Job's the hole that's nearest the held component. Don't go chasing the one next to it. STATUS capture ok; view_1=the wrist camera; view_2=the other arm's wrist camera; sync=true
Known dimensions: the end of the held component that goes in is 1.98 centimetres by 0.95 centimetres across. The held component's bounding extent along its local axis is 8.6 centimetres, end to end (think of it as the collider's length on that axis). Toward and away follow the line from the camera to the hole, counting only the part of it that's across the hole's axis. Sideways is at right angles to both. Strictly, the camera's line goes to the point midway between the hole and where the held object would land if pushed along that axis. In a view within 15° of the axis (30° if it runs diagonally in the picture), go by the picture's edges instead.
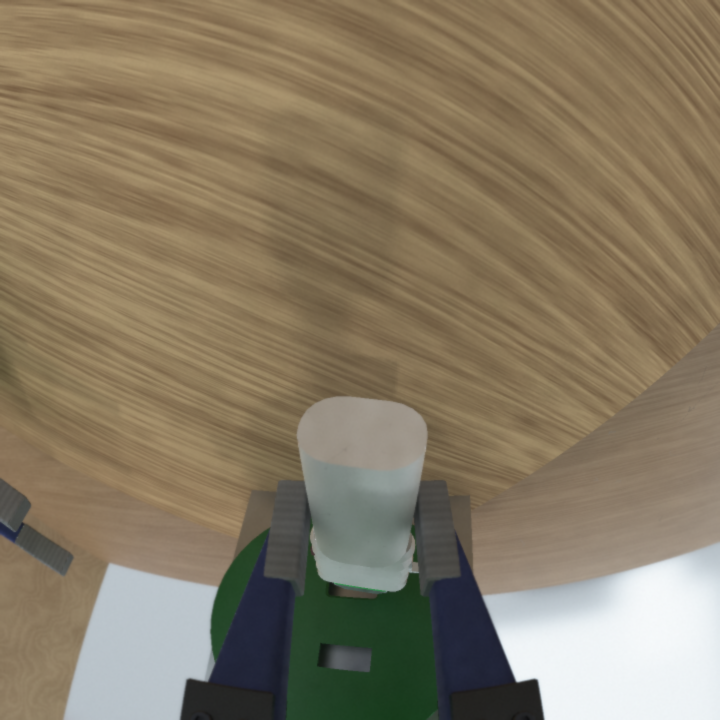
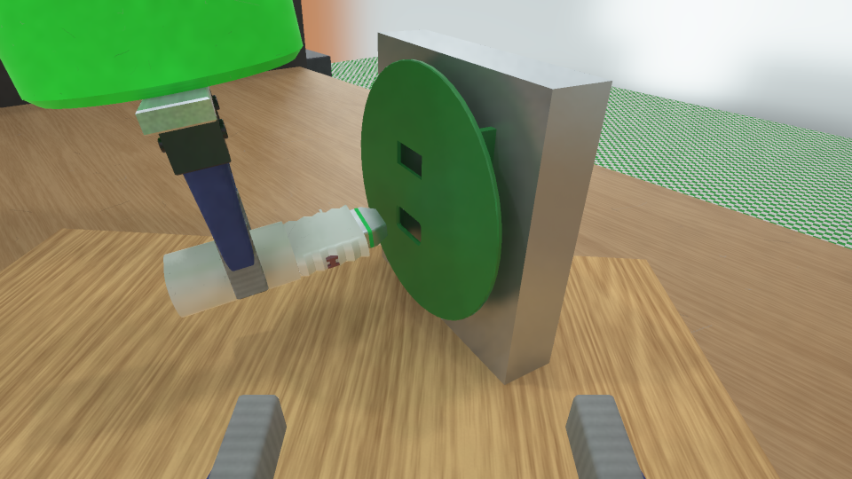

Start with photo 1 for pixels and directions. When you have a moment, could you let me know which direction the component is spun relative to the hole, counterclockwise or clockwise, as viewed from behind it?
Clockwise

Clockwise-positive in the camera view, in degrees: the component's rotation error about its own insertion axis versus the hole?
4°

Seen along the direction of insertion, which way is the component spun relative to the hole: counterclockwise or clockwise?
It's spun clockwise.

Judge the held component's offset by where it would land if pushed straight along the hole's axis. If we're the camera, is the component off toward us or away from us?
toward us

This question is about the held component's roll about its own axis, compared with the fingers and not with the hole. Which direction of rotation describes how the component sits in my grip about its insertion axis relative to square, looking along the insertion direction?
Clockwise

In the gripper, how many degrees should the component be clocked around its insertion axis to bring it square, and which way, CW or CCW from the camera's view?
10° CCW

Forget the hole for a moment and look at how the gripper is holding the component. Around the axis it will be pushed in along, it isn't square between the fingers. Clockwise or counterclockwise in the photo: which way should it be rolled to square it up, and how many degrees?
counterclockwise, 10 degrees

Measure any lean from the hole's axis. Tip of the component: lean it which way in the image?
Right

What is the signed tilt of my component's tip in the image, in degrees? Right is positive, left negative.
-10°

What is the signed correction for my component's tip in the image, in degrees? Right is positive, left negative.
10°

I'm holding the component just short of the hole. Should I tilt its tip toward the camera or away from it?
Away from the camera.

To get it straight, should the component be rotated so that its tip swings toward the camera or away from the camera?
Away from the camera

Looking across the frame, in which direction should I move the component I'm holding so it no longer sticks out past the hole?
To the left.

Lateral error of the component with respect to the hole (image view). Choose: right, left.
Right

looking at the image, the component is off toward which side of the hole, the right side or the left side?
the right side
